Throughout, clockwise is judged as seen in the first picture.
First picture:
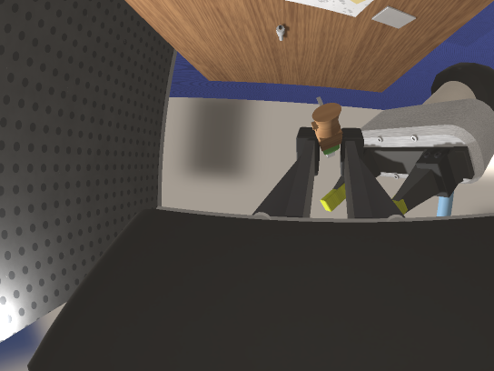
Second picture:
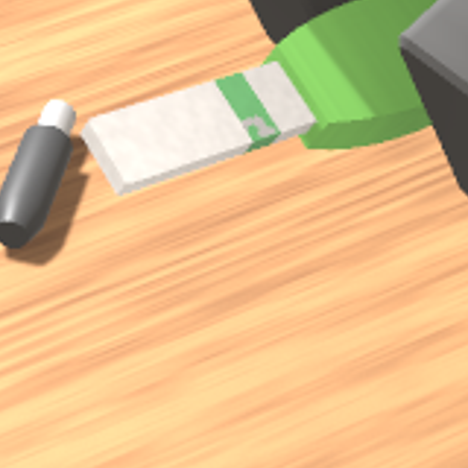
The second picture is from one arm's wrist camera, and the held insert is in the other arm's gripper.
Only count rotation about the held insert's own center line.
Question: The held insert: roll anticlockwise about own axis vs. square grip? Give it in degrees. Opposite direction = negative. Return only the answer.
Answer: 23.3

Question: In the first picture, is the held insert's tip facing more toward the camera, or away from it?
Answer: away

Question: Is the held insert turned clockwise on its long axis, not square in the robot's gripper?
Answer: no
